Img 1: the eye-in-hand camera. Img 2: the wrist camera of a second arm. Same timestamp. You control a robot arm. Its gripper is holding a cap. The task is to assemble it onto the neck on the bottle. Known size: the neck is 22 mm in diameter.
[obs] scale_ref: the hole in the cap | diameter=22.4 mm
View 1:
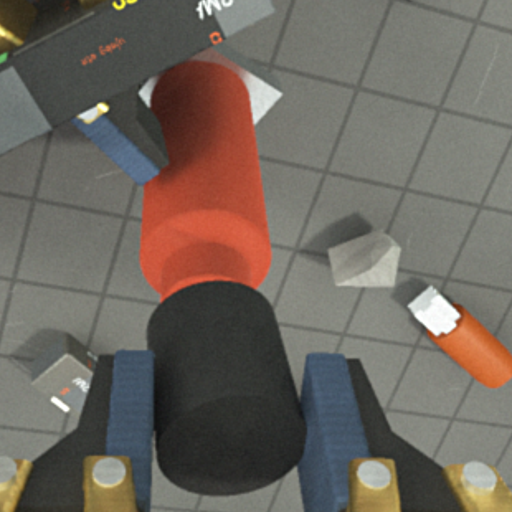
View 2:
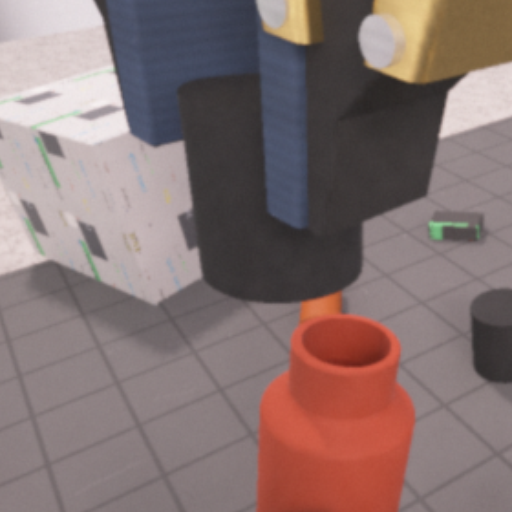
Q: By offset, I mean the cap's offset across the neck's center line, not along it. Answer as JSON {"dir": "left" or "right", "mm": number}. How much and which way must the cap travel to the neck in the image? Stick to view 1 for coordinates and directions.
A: {"dir": "left", "mm": 0.7}
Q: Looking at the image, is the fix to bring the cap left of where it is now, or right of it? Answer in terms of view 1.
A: The fix is to bring it left.
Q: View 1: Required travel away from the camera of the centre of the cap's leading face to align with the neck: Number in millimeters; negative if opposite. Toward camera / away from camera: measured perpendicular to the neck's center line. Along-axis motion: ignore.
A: +17.9
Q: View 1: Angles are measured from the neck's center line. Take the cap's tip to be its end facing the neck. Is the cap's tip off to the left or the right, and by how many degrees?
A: The left, 6°
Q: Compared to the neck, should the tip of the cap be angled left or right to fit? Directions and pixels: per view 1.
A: Right.
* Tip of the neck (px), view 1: (207, 310)
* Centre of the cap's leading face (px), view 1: (211, 328)
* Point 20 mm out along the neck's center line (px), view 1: (210, 380)
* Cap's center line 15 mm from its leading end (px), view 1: (222, 388)
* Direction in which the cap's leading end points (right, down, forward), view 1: [-0.11, -0.53, 0.84]
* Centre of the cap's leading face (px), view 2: (283, 267)
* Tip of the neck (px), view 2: (347, 341)
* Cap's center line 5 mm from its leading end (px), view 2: (282, 239)
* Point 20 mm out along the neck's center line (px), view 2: (357, 251)
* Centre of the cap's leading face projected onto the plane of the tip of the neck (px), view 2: (278, 375)
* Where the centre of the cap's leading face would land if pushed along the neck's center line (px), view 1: (208, 252)
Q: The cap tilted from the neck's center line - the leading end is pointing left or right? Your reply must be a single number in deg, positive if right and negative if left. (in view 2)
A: +6
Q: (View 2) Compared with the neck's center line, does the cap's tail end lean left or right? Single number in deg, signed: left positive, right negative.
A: +6
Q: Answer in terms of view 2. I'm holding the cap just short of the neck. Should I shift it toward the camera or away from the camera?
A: I should shift it away from the camera.
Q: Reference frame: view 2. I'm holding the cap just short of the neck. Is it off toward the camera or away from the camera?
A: It's off toward the camera.
